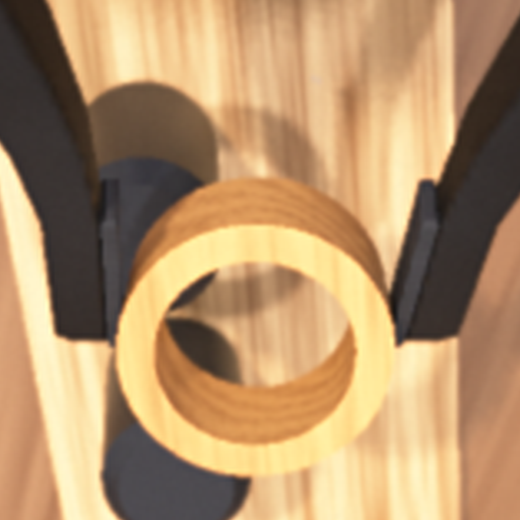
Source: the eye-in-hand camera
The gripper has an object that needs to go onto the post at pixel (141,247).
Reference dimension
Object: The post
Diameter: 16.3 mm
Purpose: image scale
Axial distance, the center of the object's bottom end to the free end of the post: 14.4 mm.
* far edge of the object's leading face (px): [259, 415]
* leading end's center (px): [256, 301]
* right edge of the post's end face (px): [205, 243]
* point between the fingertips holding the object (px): [254, 327]
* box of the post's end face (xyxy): [77, 185, 205, 307]
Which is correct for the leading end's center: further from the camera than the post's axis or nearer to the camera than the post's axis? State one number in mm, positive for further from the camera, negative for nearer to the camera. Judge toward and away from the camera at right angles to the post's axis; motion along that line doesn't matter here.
-0.4
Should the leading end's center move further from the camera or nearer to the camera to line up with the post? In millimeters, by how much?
further, 0.4 mm
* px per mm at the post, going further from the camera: 9.9
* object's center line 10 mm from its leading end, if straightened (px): [263, 352]
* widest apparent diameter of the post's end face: 128 px
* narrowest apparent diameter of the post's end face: 121 px
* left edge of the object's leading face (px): [128, 305]
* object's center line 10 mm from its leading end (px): [254, 353]
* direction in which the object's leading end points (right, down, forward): [0.07, -0.60, 0.80]
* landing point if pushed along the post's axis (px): [248, 237]
